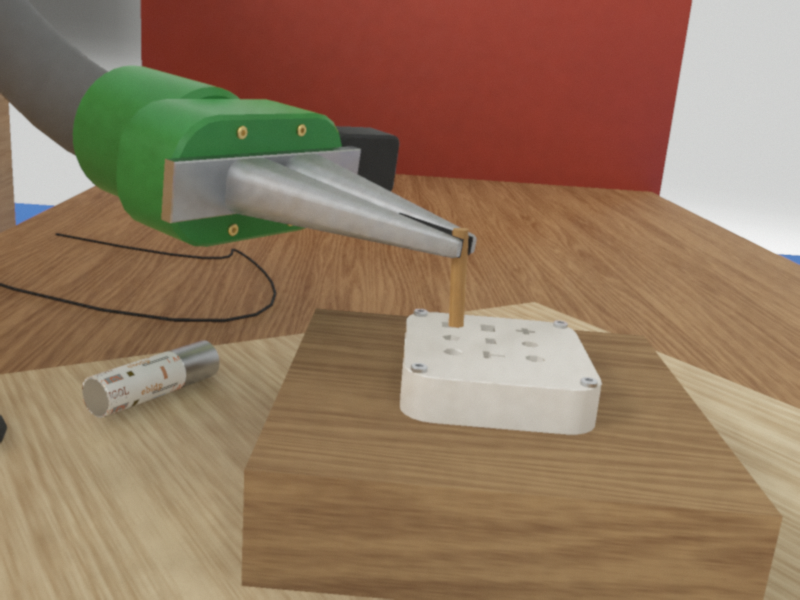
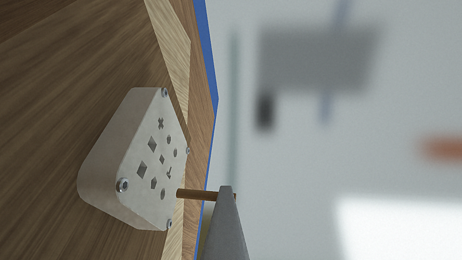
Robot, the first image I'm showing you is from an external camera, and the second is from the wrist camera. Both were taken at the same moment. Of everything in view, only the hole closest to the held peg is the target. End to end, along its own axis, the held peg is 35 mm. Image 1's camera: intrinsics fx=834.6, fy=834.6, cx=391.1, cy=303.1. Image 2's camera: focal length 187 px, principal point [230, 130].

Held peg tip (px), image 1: [456, 325]
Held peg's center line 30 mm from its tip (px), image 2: [226, 197]

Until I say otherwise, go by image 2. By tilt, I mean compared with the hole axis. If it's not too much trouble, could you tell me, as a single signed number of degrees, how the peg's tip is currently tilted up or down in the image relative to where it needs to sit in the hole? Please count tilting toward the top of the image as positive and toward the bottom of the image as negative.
+2°

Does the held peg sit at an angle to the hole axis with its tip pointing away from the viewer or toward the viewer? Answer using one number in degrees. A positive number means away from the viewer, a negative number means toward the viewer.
3

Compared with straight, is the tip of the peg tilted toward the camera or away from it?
The tip is tilted 3° away from the camera.
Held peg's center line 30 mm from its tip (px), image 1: [460, 244]

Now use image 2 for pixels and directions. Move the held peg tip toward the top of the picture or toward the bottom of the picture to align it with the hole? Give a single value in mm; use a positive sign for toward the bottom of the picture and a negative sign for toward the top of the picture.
0.8
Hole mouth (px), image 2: [163, 193]

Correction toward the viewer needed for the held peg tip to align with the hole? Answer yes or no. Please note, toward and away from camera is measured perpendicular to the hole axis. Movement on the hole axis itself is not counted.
No

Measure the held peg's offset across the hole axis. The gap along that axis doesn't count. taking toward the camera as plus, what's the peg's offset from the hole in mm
+1.1 mm
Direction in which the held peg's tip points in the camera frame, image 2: [-0.99, -0.04, 0.13]
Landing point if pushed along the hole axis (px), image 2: [162, 192]
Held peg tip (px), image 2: [177, 193]
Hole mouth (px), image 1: [452, 351]
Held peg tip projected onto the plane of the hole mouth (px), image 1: [453, 350]
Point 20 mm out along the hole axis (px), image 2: [194, 195]
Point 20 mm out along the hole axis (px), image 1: [457, 299]
